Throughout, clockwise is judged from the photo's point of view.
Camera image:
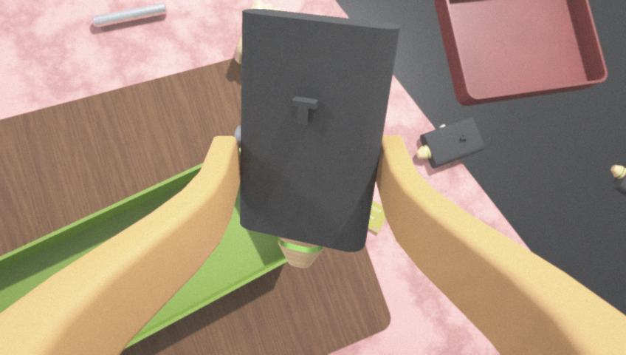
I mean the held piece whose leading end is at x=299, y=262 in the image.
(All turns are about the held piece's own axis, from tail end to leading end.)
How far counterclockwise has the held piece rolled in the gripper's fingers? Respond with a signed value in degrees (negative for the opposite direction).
-15.8
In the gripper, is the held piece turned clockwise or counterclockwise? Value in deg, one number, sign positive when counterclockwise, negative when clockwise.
-15.8
